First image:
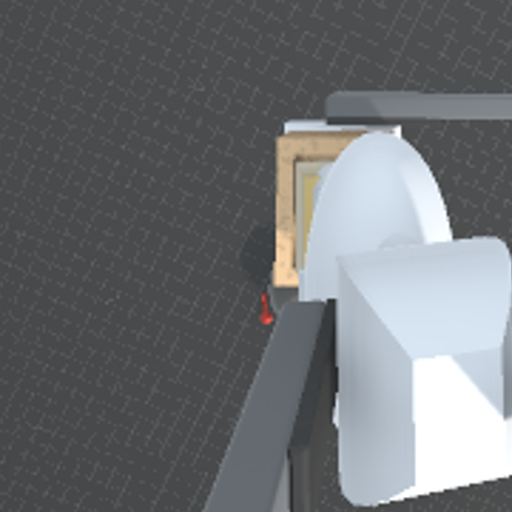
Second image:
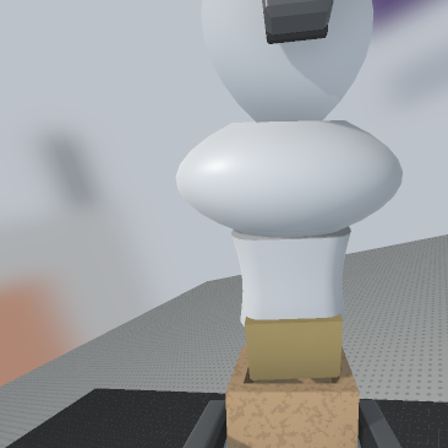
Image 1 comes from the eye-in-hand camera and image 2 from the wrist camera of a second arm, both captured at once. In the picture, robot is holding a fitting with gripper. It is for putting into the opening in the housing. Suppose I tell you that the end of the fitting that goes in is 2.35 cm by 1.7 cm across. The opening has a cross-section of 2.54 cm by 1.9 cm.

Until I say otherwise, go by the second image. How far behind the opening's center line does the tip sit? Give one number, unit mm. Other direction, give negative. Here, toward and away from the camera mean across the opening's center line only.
-0.1
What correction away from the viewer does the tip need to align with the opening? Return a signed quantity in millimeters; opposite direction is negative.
0.1
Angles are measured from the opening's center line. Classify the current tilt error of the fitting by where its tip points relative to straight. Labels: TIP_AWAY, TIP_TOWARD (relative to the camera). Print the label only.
TIP_AWAY
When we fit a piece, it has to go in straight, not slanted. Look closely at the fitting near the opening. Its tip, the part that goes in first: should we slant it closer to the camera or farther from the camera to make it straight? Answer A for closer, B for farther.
A
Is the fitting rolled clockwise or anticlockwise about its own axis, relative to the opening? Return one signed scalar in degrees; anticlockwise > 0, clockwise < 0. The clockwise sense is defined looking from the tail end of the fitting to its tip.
2
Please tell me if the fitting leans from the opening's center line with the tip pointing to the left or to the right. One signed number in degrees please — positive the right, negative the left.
1
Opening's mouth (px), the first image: (334, 211)
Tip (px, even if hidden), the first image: (333, 212)
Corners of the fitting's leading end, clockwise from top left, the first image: (296, 164), (367, 159), (369, 258), (297, 267)
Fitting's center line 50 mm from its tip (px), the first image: (381, 288)
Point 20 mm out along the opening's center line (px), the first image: (322, 234)
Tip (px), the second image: (293, 357)
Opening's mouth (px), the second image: (292, 365)
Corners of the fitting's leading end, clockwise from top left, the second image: (257, 340), (328, 338), (337, 377), (252, 380)
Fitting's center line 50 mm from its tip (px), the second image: (290, 179)
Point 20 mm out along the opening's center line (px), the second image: (292, 298)
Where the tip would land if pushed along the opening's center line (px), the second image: (293, 365)
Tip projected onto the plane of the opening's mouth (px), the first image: (334, 209)
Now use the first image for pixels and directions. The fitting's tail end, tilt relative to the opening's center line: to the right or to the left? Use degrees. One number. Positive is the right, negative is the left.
15
